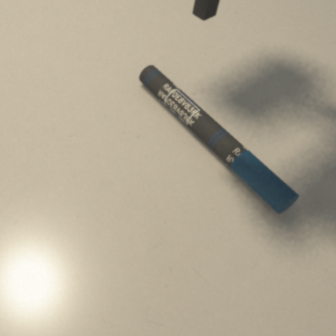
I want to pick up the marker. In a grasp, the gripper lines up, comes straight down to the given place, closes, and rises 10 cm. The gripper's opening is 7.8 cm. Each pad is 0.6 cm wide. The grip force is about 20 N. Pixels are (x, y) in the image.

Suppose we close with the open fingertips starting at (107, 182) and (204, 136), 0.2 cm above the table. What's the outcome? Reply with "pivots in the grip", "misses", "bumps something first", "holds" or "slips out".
bumps something first
